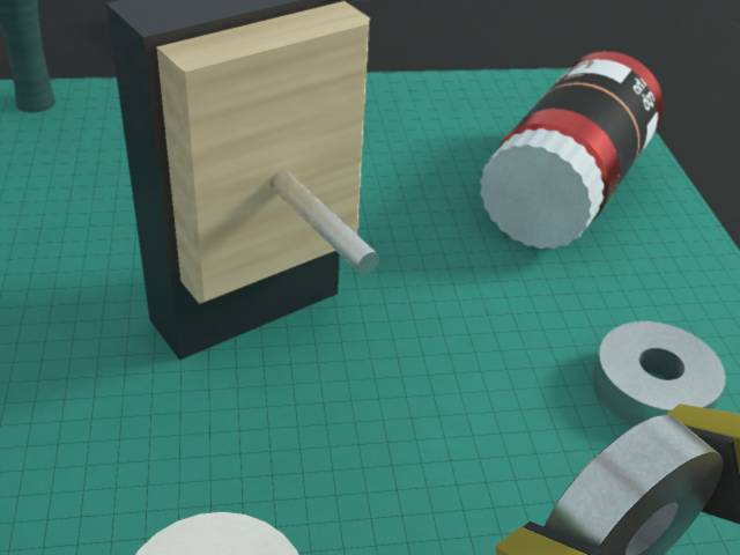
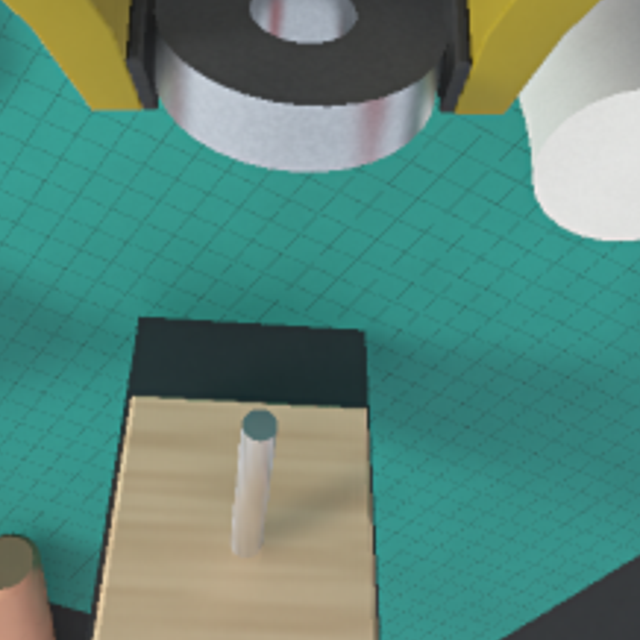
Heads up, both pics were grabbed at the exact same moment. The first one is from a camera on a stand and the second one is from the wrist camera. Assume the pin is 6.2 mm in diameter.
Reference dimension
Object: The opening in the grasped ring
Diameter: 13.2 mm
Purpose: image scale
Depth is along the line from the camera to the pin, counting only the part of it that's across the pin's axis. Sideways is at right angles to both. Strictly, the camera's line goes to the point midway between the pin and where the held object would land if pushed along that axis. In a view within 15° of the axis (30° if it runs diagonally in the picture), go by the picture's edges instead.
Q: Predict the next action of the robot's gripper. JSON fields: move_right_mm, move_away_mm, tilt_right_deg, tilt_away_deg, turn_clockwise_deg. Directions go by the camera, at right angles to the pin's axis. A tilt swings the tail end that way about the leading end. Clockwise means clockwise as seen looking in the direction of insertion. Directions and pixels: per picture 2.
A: {"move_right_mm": 0.7, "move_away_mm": -0.8, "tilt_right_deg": 0, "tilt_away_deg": 0, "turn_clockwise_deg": 0}
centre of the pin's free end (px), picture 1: (368, 263)
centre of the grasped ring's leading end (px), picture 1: (609, 490)
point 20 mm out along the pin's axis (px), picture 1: (420, 312)
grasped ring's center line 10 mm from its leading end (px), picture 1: (651, 529)
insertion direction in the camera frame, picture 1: [-0.58, -0.55, 0.60]
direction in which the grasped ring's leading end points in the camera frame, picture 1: [-0.58, -0.55, 0.60]
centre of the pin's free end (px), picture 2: (260, 424)
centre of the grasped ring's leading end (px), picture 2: (296, 74)
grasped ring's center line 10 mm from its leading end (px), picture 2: (303, 12)
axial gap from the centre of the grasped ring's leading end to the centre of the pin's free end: 76.8 mm
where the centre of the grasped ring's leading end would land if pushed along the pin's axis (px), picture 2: (256, 420)
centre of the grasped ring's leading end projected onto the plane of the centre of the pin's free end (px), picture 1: (370, 265)
